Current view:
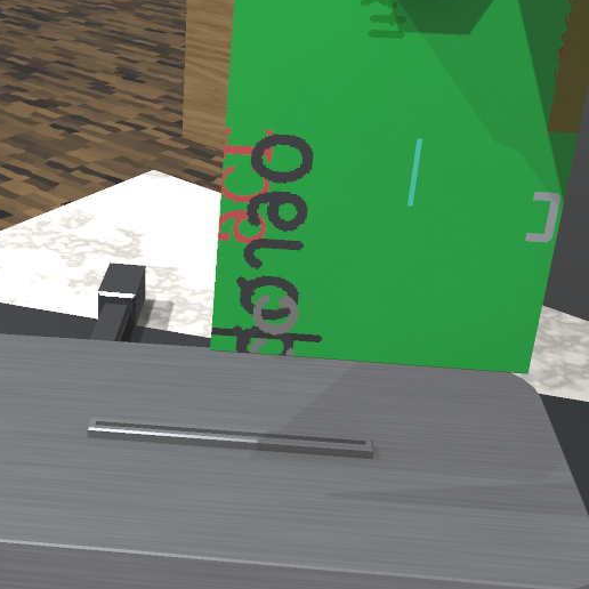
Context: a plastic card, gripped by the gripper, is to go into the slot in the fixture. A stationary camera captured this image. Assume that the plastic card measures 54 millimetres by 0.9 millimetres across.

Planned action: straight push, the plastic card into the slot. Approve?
Not yet. Swing the plastic card's tail end 7.5° towards the camera, pivoting on its tip. Move the plastic card 23.7 mm left and 13.3 mm away from the camera. Then push it straight in.
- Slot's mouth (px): (229, 432)
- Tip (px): (366, 361)
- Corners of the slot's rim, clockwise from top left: (100, 421), (360, 440), (361, 444), (99, 425)
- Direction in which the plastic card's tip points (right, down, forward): [-0.03, 0.92, 0.40]
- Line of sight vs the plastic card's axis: 66.2°
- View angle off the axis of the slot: 53.9°
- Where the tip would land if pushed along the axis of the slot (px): (347, 489)
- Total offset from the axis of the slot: 27.2 mm
